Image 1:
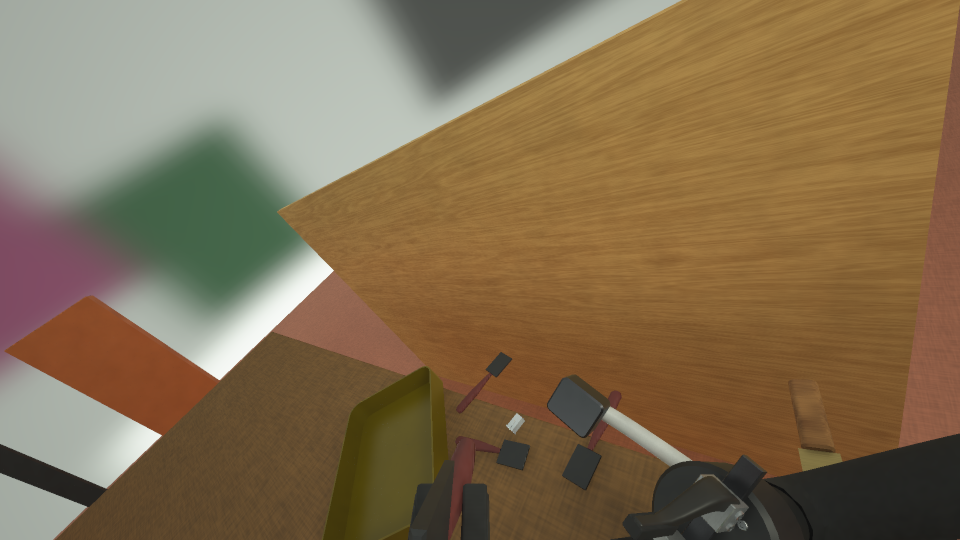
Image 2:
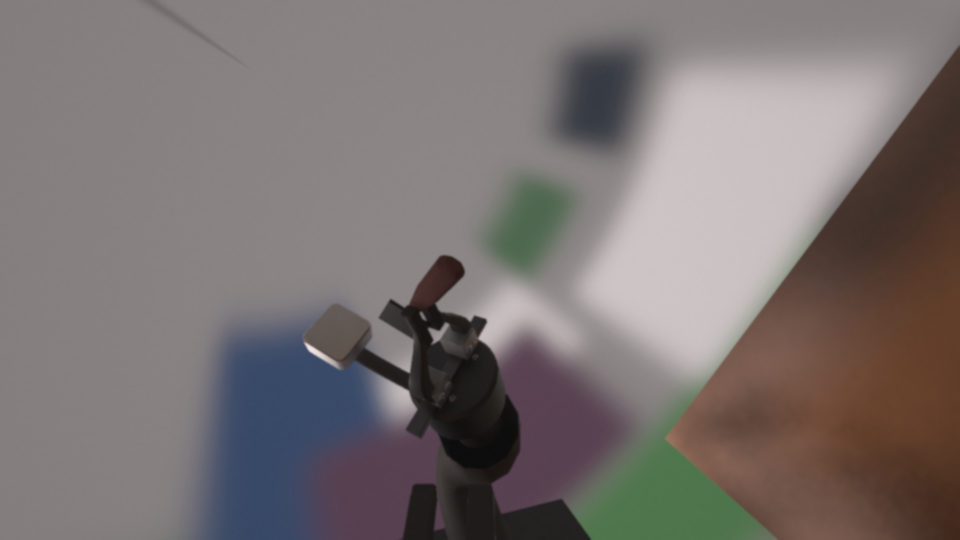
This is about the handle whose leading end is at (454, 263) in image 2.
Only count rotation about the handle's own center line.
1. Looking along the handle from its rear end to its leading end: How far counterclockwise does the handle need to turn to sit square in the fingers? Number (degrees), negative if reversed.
4
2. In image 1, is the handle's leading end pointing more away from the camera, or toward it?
away
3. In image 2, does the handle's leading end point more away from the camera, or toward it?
toward
